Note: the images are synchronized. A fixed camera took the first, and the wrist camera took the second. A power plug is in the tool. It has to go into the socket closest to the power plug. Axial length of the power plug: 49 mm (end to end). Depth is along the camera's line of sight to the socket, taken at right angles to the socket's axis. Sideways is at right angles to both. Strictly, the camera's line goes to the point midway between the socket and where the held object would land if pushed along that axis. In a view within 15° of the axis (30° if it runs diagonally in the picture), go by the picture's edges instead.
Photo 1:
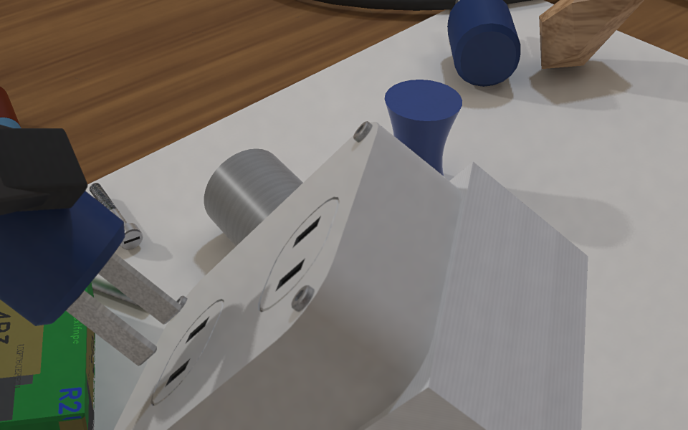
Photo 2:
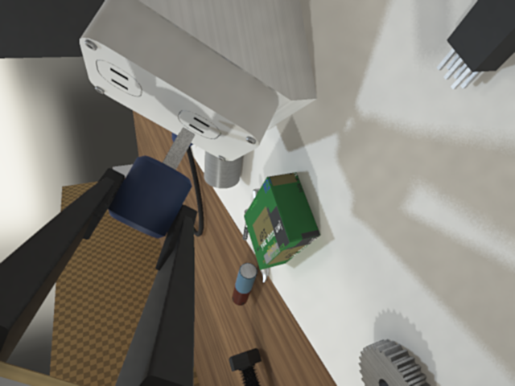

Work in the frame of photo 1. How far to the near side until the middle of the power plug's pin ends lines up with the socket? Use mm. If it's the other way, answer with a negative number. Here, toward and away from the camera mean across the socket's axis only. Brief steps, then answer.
Photo 1: tip at (161, 336), socket at (187, 351)
Photo 2: tip at (187, 133), socket at (199, 125)
Let g be the gap along the axis, d the offset away from photo 1's camera, and s the offset downward in photo 1
s ≈ 0.6 mm
In photo 1 it looks 6.0 mm out along the axis: 0.98 g + 0.21 d = 6.0
In photo 2 it looks -3.1 mm across the axis (right is positive): 0.72 d + 0.7 s = -3.1
Solving: g = 7.2 mm, d = -4.9 mm
Answer: -4.9

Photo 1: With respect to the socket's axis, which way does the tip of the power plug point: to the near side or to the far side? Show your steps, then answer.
If it were straight, the power plug would be seen about 79° from end-on
It's seen about 81° from end-on
Its rear end leans 81 - 79 = 2° to the far side, so its tip points to the near side
Answer: Near side

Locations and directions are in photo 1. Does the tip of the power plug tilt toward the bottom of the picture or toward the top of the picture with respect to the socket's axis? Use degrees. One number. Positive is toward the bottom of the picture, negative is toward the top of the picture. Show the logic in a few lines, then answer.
Tip at (161, 336)
30 mm back along its center line: (42, 243)
If it were straight, that would be at (37, 250)
The difference has a component of 8.6 px toward the top of the picture
At about 5.18 px/mm, that's 8.6 / 5.18 = 1.7 mm
Its rear end leans asin(1.7 / 30) = 3° that way, so its tip points toward the bottom of the picture
Answer: 3

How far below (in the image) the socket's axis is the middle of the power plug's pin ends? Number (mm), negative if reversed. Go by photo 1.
0.6
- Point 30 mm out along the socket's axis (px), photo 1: (68, 268)
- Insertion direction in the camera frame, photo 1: [0.77, 0.59, 0.25]
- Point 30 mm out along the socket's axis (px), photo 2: (169, 180)
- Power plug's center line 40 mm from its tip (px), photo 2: (144, 209)
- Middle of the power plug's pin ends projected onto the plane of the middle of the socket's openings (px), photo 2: (194, 120)
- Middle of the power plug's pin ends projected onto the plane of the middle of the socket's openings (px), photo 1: (190, 356)
